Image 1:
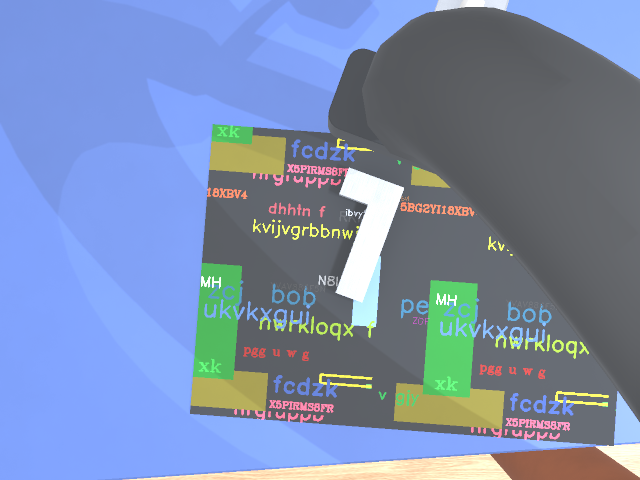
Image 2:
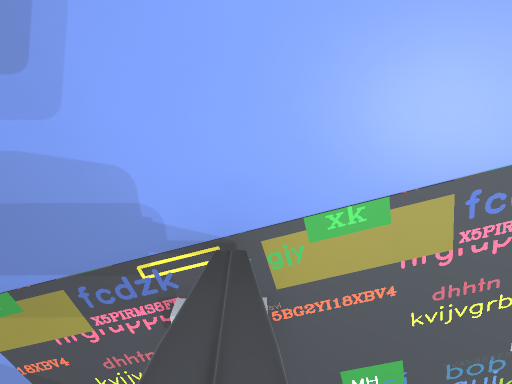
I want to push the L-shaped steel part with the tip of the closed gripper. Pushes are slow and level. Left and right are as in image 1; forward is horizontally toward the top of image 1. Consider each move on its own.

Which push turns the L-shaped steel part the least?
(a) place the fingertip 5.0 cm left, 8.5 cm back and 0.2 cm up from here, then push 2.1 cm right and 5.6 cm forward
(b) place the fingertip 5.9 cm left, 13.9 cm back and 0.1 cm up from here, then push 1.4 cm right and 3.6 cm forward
(b)

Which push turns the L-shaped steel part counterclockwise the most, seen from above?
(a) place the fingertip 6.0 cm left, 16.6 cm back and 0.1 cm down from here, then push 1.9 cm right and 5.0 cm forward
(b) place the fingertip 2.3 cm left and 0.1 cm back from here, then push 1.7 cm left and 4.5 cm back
(b)

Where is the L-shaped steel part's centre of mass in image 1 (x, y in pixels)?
(367, 229)

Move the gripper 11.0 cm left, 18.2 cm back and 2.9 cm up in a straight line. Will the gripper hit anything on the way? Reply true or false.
true

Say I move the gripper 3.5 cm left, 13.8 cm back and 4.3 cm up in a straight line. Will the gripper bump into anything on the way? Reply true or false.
false

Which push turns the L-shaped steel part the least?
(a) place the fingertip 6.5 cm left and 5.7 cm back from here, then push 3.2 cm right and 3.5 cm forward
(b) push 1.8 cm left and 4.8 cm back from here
(b)
